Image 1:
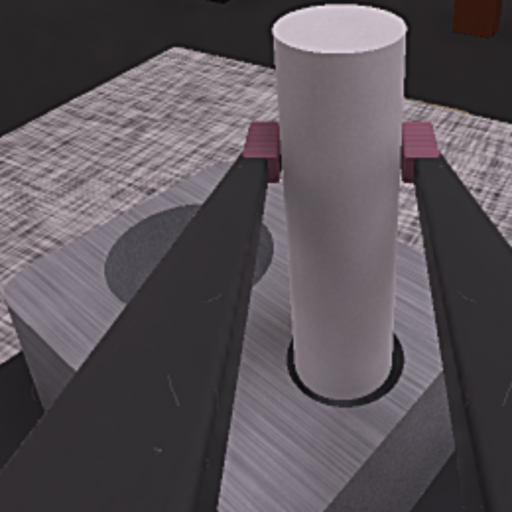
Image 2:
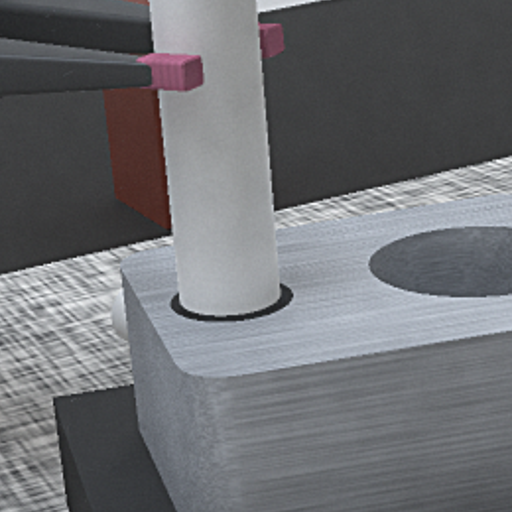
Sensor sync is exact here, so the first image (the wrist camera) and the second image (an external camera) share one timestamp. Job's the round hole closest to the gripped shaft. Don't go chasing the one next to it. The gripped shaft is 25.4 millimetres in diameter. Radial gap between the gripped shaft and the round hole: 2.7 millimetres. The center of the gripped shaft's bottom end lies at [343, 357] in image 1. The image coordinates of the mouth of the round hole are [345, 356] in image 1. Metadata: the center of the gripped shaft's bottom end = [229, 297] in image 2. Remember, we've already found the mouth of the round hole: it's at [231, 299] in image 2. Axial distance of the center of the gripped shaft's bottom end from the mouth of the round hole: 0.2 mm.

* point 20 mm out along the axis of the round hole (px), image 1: [345, 300]
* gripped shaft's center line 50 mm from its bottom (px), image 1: [341, 203]
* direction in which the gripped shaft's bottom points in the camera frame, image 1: [0.01, 0.87, 0.50]
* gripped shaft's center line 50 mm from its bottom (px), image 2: [212, 106]
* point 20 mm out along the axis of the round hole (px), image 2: [224, 224]
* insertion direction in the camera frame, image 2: [0.14, 0.95, 0.28]
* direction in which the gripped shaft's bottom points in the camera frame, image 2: [0.13, 0.95, 0.28]
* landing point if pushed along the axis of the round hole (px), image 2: [230, 297]
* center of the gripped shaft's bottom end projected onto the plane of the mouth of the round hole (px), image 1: [343, 358]
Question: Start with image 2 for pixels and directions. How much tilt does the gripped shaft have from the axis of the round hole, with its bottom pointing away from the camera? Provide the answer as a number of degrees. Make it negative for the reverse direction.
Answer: 0
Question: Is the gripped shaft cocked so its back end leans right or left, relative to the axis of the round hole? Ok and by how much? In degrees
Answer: 0°
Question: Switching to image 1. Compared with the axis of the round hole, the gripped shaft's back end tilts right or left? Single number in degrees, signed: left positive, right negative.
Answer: 0
